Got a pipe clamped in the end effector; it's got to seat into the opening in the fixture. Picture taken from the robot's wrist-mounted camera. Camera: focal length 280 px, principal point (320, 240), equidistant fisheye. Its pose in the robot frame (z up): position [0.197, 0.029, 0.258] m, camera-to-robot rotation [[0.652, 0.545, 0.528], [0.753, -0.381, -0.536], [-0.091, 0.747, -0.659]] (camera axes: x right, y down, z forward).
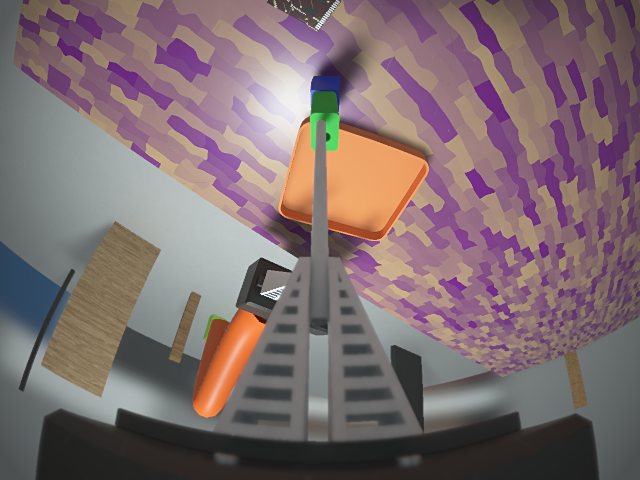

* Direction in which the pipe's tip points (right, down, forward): [0.01, -0.75, 0.66]
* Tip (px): (320, 124)
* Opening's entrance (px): (325, 137)
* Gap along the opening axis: 2.3 mm
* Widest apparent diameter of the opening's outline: 10 px
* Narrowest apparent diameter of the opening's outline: 9 px
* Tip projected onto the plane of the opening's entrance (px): (320, 122)
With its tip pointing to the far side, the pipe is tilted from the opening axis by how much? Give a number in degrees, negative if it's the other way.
0
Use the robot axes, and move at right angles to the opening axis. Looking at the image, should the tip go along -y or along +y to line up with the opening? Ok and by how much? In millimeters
5.0 mm -y
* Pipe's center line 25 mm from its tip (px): (320, 142)
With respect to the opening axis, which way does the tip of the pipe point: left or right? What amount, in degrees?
0°
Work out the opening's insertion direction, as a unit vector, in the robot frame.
[-0.05, -0.06, -1.00]
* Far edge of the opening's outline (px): (325, 141)
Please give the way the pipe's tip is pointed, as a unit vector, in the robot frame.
[-0.06, -0.06, -1.00]
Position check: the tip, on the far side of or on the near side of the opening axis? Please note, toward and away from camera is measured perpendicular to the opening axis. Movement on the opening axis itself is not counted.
Near side
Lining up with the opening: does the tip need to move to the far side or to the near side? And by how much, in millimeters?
11.0 mm to the far side
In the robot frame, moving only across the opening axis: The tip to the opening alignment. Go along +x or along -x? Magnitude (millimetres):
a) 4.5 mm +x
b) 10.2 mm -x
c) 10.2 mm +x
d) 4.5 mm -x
c
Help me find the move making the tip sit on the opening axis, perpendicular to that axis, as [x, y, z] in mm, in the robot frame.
[10.2, -5.0, -0.2]
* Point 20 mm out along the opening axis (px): (325, 152)
